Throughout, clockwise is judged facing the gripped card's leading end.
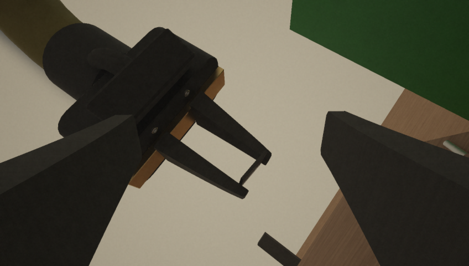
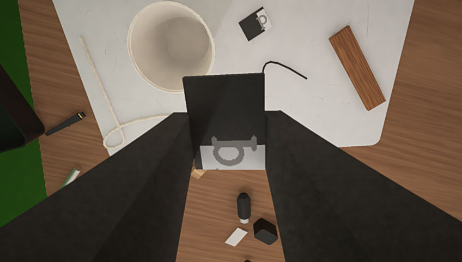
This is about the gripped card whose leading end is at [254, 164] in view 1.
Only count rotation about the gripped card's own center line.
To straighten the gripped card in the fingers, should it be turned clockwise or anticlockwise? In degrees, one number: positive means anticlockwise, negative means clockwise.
+6

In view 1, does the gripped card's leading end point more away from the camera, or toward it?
toward

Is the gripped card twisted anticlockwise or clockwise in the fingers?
clockwise
